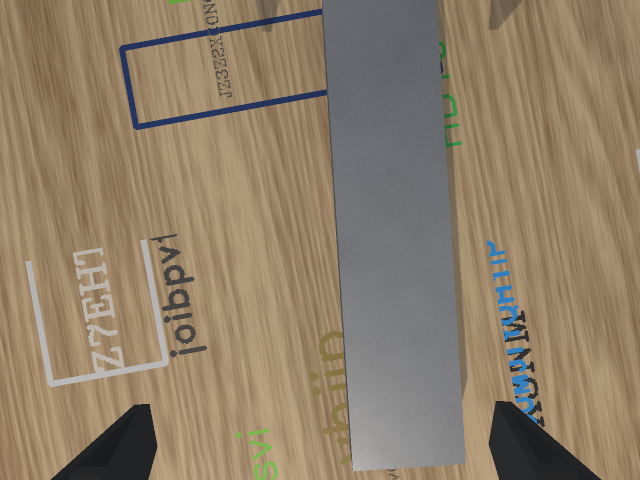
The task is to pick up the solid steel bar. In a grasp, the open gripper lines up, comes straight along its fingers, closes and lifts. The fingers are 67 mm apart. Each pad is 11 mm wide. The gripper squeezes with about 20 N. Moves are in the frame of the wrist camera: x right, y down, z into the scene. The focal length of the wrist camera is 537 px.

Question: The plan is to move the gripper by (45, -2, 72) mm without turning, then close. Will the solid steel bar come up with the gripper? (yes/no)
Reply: no

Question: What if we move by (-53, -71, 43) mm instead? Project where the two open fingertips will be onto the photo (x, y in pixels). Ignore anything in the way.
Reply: (8, 116) and (250, 113)

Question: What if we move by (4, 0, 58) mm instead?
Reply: (226, 358) and (445, 357)

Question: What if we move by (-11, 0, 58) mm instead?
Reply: (175, 360) and (394, 358)

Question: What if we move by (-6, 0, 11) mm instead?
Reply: (142, 407) and (447, 405)

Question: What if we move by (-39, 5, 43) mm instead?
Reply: (61, 391) and (302, 389)
